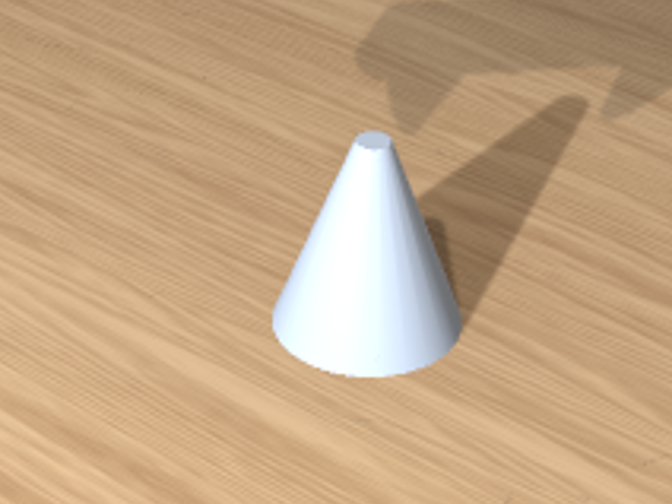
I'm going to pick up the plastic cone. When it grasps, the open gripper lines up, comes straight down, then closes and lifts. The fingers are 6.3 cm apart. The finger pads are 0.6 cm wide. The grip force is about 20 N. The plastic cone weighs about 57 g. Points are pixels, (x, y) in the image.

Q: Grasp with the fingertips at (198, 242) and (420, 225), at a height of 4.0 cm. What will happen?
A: A finger catches its edge, and pushes it aside.
